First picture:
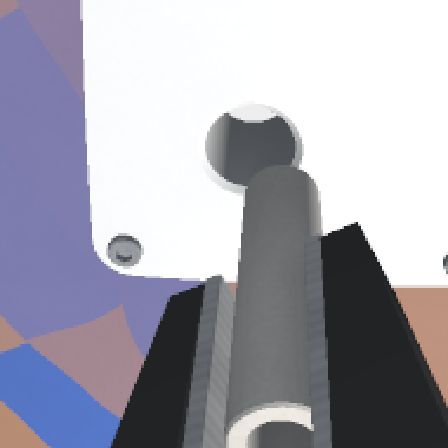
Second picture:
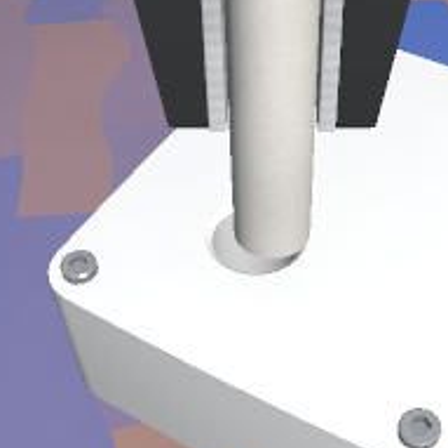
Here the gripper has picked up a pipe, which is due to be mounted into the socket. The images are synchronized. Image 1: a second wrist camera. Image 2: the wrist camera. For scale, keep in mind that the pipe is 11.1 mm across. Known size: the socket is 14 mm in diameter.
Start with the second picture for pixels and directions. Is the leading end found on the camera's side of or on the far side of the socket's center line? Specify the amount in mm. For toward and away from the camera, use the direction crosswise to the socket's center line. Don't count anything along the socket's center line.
Camera's side, 5.8 mm
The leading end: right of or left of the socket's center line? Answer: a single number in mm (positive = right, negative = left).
2.4
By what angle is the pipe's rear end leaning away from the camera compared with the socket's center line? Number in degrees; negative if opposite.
2
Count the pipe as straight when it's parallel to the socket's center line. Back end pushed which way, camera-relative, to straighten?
Toward the camera.
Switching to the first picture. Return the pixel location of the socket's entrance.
[250, 150]
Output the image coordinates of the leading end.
[282, 198]
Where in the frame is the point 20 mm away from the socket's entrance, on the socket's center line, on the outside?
[247, 221]
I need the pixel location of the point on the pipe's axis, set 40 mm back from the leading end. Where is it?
[281, 383]
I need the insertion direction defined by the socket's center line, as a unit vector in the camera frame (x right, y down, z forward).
[-0.01, -0.35, 0.94]
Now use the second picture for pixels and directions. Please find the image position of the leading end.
[272, 230]
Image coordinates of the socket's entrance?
[256, 234]
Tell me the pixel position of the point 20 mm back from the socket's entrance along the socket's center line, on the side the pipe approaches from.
[254, 138]
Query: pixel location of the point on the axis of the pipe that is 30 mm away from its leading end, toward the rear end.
[272, 55]
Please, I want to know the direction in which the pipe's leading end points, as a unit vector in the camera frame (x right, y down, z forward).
[0.00, 0.73, 0.69]
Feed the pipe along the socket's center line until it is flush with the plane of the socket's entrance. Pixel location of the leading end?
[272, 262]
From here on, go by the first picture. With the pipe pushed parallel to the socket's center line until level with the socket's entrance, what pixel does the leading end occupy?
[281, 173]
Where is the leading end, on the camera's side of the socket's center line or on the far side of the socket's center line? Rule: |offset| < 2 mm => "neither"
Far side
